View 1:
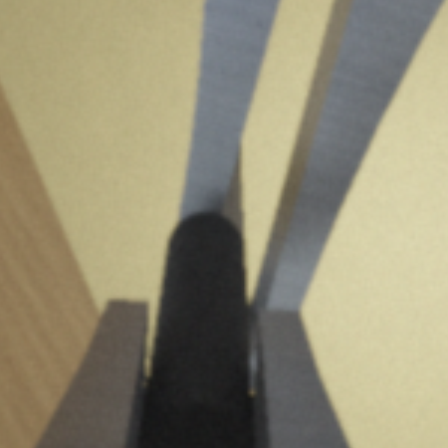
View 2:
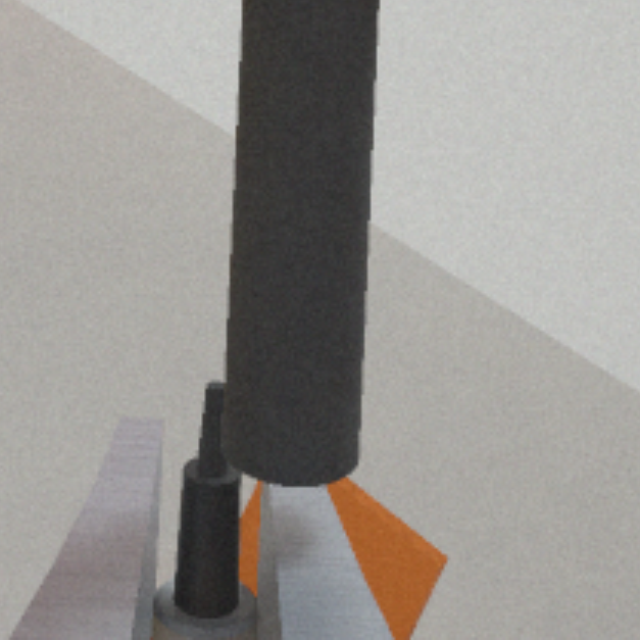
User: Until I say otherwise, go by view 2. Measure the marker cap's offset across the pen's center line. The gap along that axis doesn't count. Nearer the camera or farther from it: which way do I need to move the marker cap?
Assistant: Farther from it.
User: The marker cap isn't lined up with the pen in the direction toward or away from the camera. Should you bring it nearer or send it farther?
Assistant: Farther
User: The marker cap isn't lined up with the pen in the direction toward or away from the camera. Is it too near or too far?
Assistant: Too near
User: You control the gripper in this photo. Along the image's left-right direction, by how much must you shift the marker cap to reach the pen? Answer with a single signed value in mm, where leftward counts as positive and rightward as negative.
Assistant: +6.8 mm
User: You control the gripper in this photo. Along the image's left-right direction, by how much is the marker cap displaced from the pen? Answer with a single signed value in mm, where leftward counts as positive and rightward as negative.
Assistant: -6.8 mm
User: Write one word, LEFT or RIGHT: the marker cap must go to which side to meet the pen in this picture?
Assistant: LEFT
